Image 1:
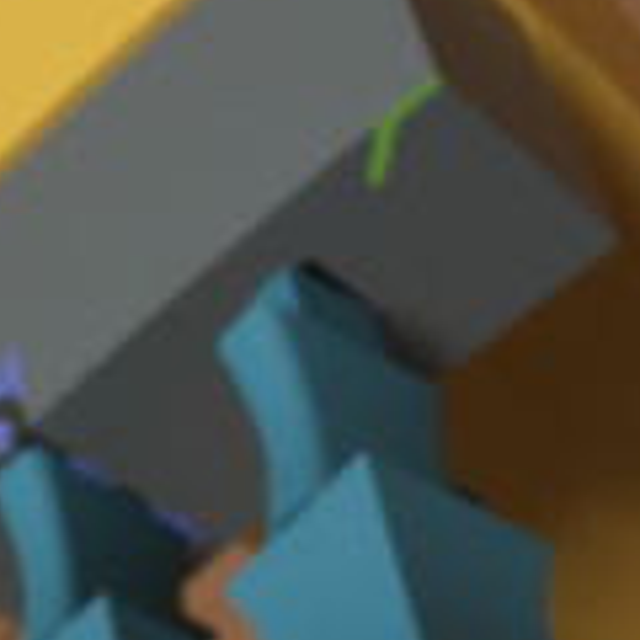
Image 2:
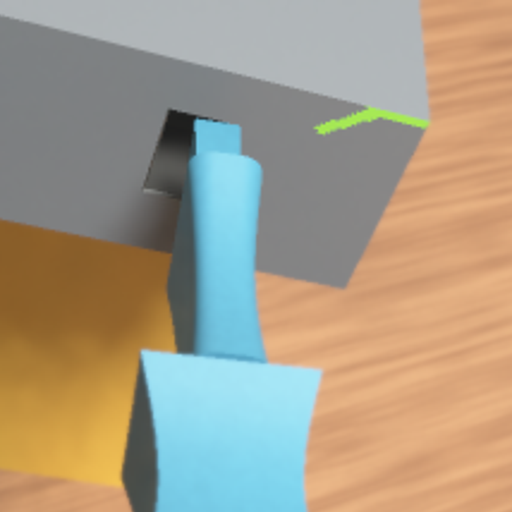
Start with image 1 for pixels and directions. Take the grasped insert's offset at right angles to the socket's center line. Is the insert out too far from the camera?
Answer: No
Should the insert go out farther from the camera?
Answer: Yes
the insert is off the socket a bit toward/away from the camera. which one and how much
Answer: toward, 3.9 mm
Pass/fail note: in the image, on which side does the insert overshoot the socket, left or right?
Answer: Left
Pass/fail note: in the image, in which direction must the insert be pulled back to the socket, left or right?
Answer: Right
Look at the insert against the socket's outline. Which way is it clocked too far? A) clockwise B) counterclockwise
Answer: B
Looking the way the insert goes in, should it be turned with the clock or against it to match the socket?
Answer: With it
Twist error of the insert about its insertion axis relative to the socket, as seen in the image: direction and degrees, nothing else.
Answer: counterclockwise 7°
